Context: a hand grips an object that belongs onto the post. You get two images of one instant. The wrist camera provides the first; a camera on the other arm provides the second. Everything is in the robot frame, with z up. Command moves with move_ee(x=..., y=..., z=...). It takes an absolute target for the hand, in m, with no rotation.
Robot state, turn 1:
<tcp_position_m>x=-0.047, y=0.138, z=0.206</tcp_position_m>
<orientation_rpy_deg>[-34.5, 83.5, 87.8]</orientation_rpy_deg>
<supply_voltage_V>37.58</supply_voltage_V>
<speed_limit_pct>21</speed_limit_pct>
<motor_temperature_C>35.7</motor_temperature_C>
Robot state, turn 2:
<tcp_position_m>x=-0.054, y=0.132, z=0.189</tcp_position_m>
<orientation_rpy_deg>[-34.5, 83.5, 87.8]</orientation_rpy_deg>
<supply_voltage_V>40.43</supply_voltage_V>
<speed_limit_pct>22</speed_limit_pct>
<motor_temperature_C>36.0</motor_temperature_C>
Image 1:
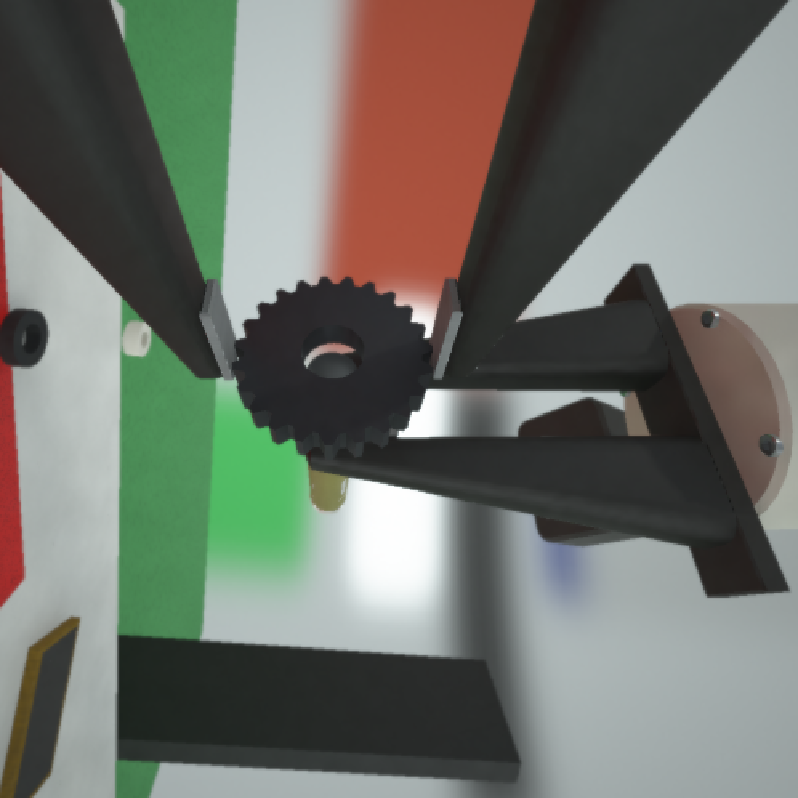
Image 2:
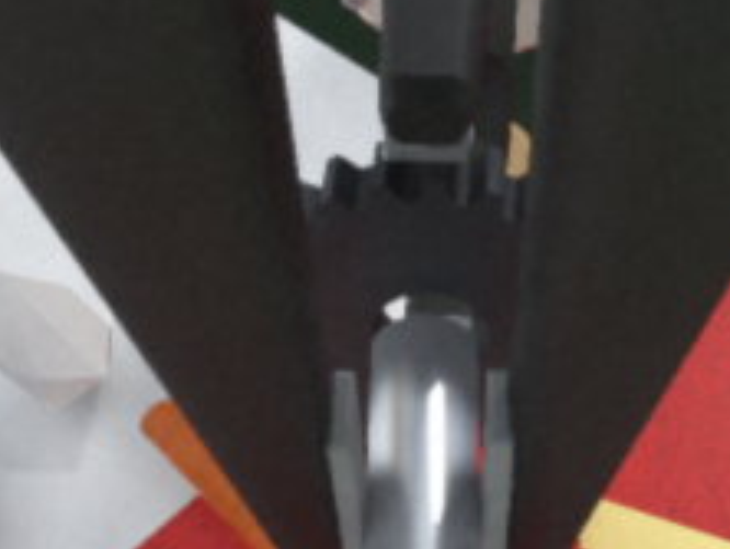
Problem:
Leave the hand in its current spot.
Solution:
move_ee(x=-0.054, y=0.132, z=0.189)
